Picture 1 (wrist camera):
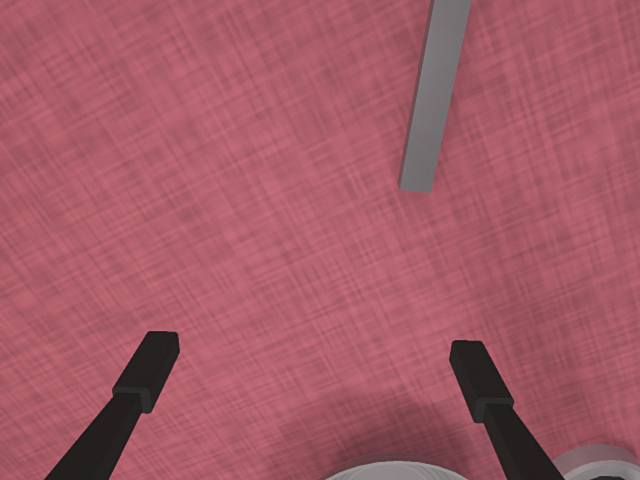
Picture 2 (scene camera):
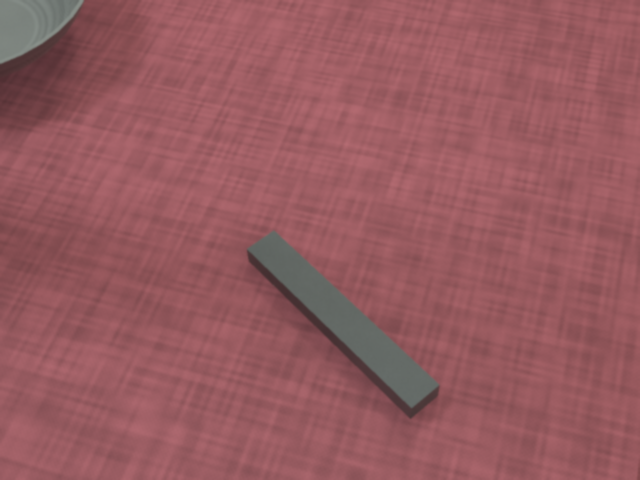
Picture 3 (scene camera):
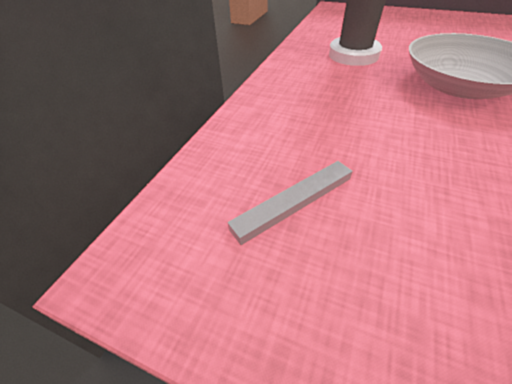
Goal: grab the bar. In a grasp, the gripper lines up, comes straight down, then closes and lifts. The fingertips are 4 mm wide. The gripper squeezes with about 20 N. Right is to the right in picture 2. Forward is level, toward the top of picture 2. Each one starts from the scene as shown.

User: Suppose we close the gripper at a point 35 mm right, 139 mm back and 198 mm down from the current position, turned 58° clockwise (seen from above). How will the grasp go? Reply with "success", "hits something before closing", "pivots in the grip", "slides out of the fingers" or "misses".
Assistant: slides out of the fingers

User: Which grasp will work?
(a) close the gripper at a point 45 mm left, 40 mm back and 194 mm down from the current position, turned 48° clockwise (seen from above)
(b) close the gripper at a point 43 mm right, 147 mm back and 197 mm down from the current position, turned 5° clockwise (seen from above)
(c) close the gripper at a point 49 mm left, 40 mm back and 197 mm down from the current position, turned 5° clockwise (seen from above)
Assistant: (c)

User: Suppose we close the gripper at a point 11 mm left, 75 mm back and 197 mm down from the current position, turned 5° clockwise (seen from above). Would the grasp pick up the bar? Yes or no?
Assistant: Yes

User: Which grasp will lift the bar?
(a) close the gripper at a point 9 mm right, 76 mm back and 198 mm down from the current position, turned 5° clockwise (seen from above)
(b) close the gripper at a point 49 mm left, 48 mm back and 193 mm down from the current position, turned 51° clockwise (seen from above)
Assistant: (a)

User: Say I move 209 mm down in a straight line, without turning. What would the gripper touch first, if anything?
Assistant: The table

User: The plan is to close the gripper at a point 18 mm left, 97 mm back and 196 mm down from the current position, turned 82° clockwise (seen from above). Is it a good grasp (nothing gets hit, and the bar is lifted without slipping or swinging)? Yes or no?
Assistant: No
